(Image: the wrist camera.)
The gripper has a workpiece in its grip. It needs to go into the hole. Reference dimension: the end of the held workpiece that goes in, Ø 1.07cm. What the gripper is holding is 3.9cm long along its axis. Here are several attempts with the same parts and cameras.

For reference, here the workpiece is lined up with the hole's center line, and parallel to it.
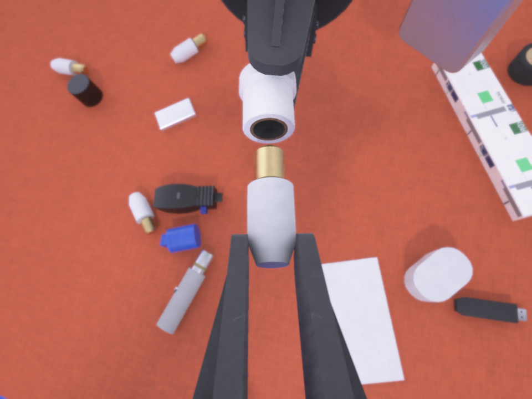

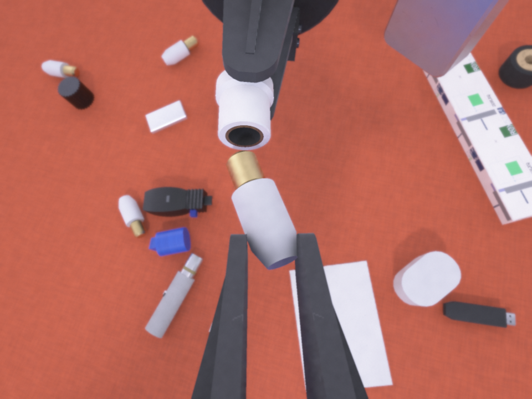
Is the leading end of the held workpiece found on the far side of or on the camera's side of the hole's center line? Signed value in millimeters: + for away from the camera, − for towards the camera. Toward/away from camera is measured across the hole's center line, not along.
0.9
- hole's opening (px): [244, 136]

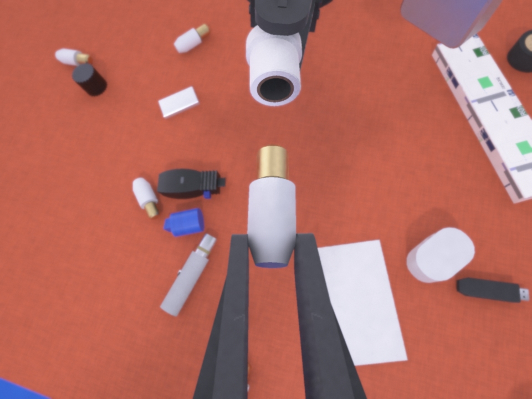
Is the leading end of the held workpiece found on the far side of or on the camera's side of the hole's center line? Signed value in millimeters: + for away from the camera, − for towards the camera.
3.2
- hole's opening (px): [275, 89]

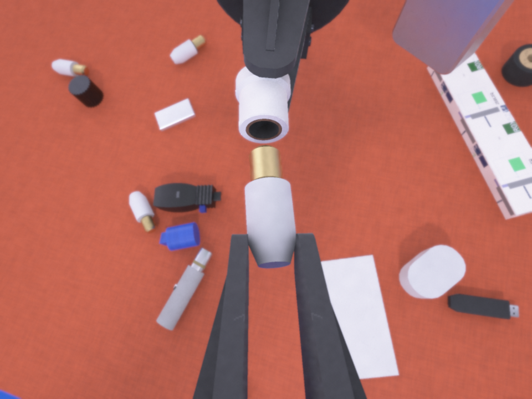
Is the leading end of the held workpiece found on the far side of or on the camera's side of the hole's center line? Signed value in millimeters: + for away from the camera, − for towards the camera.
-4.0
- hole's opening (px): [263, 130]

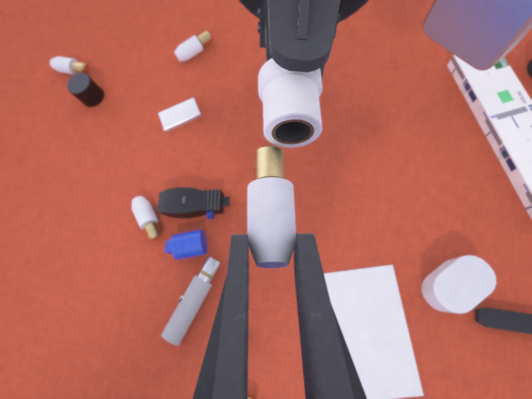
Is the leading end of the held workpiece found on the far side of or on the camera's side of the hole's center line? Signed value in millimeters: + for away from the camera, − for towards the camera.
9.1
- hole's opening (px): [292, 132]

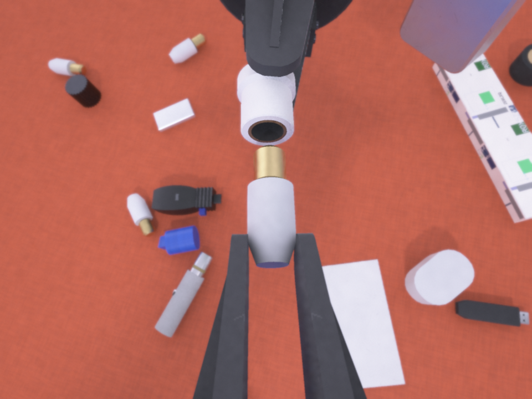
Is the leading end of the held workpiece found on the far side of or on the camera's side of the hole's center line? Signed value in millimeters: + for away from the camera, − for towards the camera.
1.7
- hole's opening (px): [267, 131]
